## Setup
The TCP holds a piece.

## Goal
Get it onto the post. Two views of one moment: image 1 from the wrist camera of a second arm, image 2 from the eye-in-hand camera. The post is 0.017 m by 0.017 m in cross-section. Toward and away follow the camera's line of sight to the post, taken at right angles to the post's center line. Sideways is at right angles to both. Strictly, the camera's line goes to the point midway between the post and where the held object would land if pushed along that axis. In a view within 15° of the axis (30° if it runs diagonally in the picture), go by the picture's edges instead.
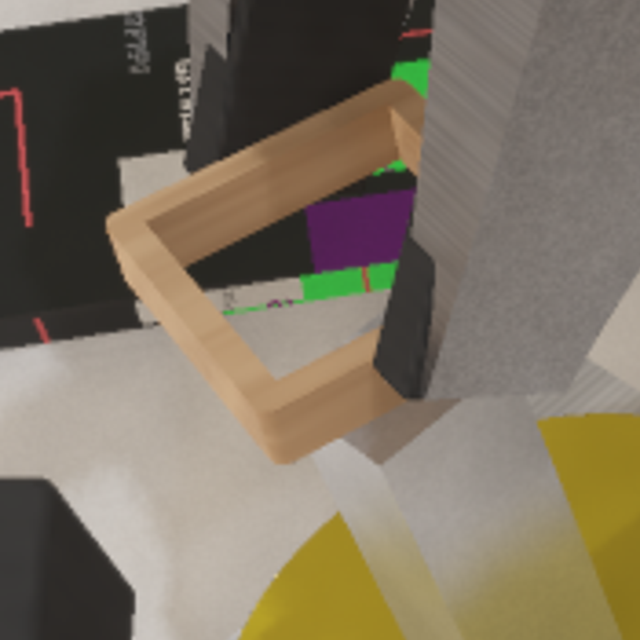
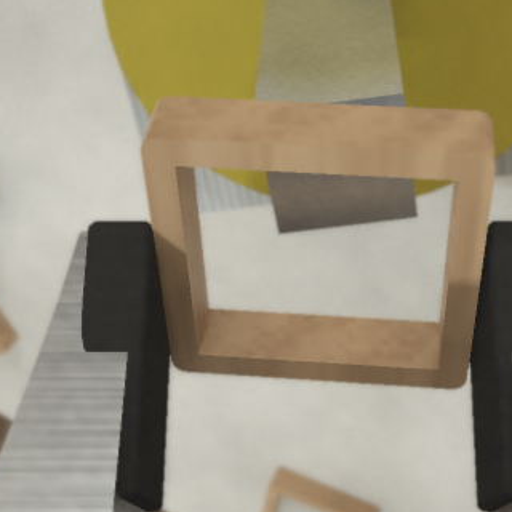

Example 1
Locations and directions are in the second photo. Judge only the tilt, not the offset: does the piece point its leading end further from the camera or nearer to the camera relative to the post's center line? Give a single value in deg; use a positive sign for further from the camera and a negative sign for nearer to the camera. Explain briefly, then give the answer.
If it were straight, the piece would be seen about 35° from end-on
It's seen about 42° from end-on
Its back end leans 42 - 35 = 7° further from the camera, so its leading end points nearer to the camera
Answer: -7

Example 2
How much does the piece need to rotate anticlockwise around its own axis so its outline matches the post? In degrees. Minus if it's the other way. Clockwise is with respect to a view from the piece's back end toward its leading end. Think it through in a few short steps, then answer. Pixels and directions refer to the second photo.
Across its leading end, its midline runs from (170, 220) to (478, 237)
Matched to the post, that would run from (174, 237) to (478, 220)
So it's rolled about 8° clockwise
Answer: 8

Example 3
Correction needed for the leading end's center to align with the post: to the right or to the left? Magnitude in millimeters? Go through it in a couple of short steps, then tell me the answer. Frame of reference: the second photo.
Leading end at (322, 229), post at (338, 166)
Gap along the axis ≈ 13.7 mm
Pushed straight on, it lands at (322, 160)
Its miss has a component of 15.5 px to the left
Scale that way ≈ 8.58 px/mm
Offset = 15.5 / 8.58 = 1.8 mm
Answer: 1.8 mm right

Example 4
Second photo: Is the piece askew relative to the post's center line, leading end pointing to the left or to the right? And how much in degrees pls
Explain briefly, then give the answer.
Leading end at (322, 229)
10 mm back along its center line: (314, 296)
If it were straight, that would be at (323, 288)
The difference has a component of 9.2 px to the left
At about 10.2 px/mm, that's 9.2 / 10.2 = 0.9 mm
Its back end leans asin(0.9 / 10) = 5° that way, so its leading end points to the right
Answer: 5° right

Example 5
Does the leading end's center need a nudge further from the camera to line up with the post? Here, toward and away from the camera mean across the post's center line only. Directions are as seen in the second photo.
Yes

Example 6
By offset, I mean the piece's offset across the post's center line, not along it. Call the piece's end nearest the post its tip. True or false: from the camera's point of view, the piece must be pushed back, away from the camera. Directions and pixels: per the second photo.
True
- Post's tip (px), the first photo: (394, 376)
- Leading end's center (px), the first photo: (350, 289)
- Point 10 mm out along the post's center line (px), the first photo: (361, 304)
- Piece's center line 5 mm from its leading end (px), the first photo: (339, 250)
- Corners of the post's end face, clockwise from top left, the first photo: (279, 392), (407, 291), (511, 359), (379, 466)
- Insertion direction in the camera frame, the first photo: [0.22, 0.65, 0.72]
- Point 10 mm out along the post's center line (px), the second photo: (339, 215)
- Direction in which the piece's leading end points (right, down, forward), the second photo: [0.09, -0.66, 0.75]
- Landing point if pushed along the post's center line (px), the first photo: (395, 390)
